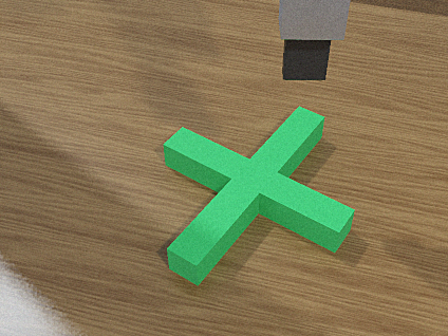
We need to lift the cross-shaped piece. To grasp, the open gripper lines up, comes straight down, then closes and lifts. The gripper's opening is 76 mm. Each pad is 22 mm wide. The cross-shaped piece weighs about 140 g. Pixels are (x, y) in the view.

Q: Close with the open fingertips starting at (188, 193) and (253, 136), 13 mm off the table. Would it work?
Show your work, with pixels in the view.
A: Way in: clear.
The fingers overlap it by 10 mm from their tips.
Width at the pads: 24 mm
Once gripped, the pads press on it head-on.
Weight: about 140 g
Center of mass: (254, 186), 31 mm horizontally from the middle of where it's gripped
The pads can hold that.
Answer: Yes
